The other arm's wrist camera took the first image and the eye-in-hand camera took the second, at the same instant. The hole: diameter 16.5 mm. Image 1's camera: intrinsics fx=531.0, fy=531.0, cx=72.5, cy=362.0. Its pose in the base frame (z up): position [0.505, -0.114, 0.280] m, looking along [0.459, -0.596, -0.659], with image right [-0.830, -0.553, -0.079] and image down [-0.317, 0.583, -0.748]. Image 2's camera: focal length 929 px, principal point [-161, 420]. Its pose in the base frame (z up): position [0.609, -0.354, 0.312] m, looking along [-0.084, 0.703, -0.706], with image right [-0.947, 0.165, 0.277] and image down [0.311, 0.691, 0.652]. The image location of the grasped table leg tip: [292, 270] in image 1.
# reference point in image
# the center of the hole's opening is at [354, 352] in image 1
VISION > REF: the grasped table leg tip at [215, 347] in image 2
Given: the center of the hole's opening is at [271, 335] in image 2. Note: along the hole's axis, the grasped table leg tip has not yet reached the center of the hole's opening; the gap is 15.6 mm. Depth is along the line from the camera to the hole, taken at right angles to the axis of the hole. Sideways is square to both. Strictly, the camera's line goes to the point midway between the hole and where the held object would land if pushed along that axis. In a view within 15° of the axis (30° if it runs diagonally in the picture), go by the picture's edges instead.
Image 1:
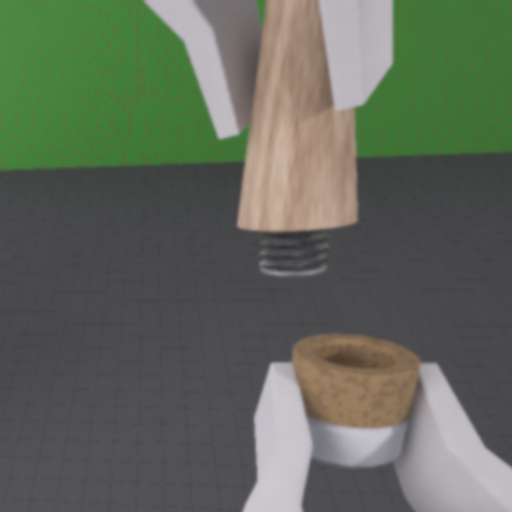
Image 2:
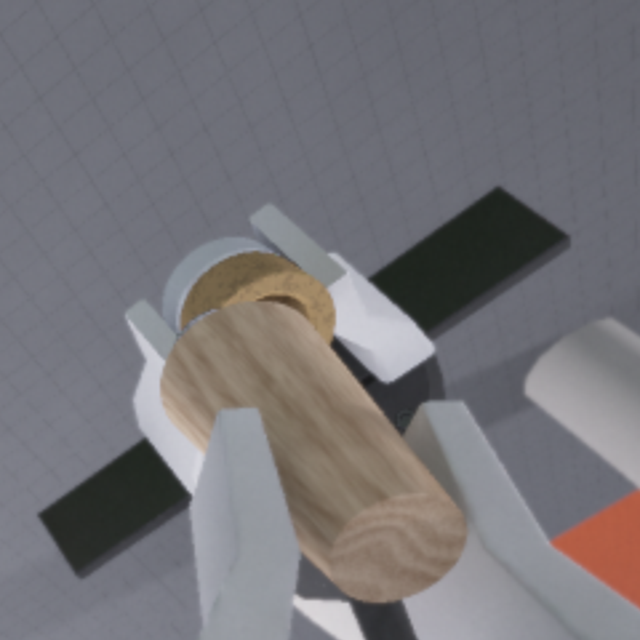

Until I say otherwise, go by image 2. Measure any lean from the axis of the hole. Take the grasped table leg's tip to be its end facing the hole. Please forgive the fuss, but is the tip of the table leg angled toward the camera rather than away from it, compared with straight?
No

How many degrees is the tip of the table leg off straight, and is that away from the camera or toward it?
3°, away from the camera

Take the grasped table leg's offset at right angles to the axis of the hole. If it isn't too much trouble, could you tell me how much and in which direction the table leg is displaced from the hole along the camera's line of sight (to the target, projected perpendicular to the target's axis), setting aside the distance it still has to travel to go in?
18.0 mm toward the camera

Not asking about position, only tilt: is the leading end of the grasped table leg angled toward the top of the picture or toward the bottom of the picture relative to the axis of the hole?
up

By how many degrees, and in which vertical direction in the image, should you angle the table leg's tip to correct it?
2° down
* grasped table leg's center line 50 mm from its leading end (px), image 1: [305, 40]
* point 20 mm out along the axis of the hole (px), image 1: [369, 266]
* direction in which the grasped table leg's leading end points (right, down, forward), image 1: [0.09, 0.93, 0.35]
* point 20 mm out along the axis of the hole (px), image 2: [325, 379]
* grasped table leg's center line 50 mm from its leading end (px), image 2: [356, 504]
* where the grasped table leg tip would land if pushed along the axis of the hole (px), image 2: [180, 315]
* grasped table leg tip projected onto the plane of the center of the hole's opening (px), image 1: [285, 329]

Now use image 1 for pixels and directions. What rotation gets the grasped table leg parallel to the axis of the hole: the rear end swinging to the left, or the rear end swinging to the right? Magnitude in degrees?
right, 3 degrees

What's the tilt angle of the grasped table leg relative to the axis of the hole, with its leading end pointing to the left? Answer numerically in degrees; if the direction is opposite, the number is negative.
-3
